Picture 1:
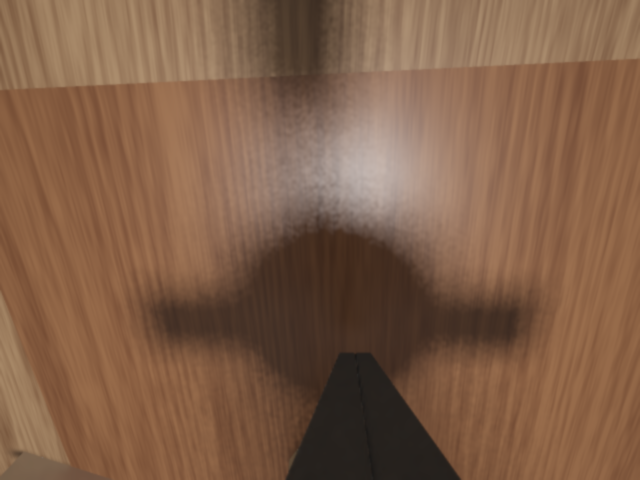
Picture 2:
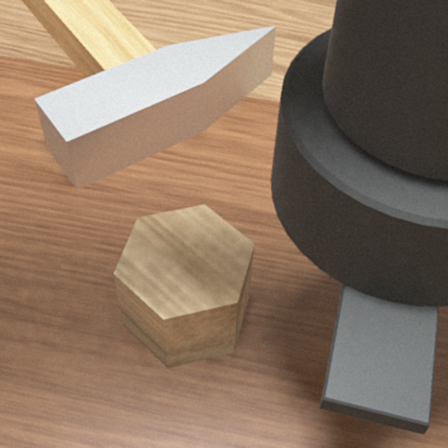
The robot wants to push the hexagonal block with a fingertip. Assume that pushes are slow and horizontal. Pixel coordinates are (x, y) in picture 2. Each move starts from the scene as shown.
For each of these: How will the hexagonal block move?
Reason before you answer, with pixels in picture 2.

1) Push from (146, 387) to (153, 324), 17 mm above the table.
Center of mass: (186, 286)
Looking along the push, its line passes 11 mm left of the center of mass.
Pushing on the left turns it clockwise.
Answer: It slides, and turns clockwise by about 10° (seen from above).

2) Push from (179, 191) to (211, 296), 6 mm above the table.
Center of mass: (186, 286)
Looking along the push, its line passes 10 mm left of the center of mass.
Pushing on the left turns it clockwise.
Answer: It slides, and turns clockwise by about 35° (seen from above).
